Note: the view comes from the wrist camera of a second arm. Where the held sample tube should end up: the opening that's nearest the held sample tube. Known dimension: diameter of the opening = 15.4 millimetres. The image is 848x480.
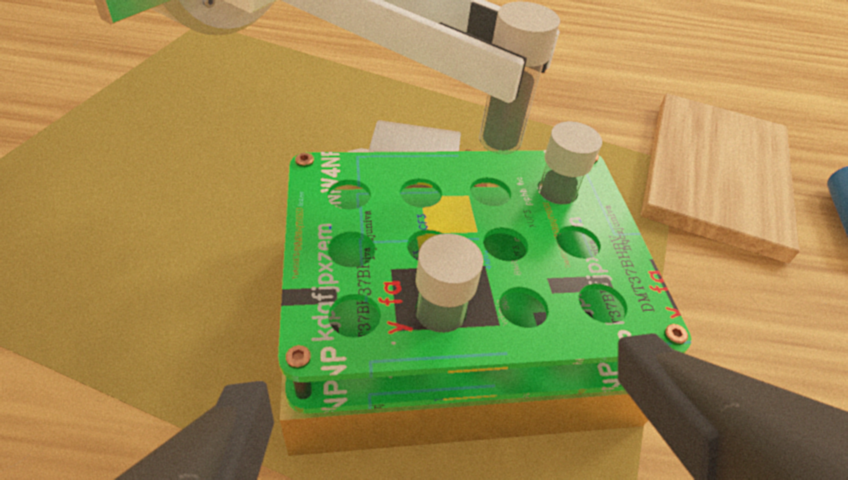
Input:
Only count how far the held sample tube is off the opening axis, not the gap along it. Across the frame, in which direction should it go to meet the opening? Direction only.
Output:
right
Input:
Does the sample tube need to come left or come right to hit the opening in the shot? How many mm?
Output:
Right, 0.9 mm
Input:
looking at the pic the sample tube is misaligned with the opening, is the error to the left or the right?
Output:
to the left
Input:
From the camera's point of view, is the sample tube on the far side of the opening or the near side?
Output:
The near side
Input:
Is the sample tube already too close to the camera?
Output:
Yes
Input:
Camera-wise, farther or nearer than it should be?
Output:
Nearer
